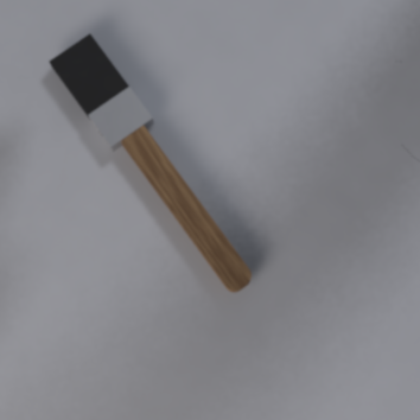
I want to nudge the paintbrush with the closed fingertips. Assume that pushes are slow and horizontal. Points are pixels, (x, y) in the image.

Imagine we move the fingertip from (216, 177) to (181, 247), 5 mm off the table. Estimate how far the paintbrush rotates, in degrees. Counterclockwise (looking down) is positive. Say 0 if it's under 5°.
-16
